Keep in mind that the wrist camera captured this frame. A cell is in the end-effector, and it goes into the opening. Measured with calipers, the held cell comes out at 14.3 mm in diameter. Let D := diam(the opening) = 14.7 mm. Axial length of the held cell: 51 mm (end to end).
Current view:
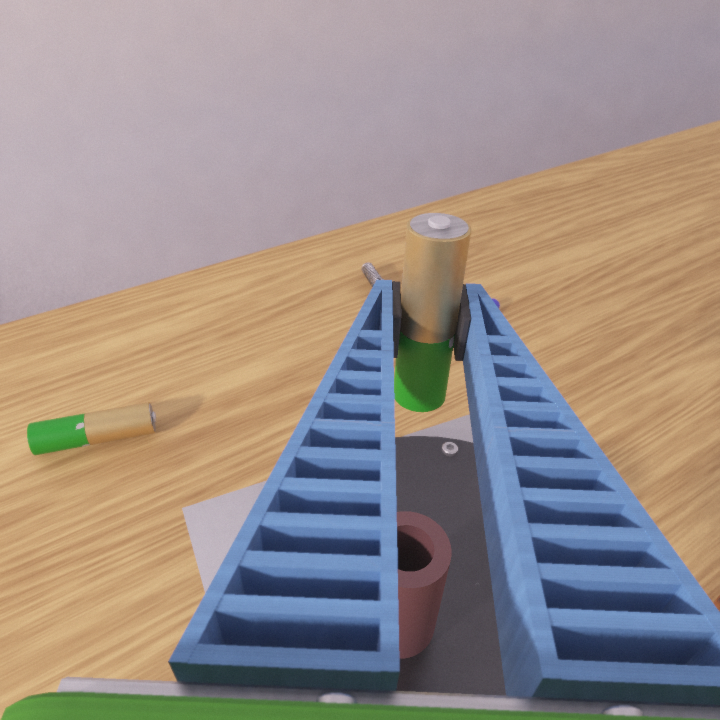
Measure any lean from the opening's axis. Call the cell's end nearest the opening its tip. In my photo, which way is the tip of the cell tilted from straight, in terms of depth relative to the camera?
Toward the camera
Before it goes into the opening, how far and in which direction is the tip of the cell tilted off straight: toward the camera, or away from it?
2.2° toward the camera
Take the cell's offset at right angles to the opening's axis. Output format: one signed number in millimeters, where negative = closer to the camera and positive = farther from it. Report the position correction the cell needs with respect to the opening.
-24.9
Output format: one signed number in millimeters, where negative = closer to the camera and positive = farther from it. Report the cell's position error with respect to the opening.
24.9
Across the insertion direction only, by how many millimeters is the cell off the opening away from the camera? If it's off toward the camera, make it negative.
+24.9 mm
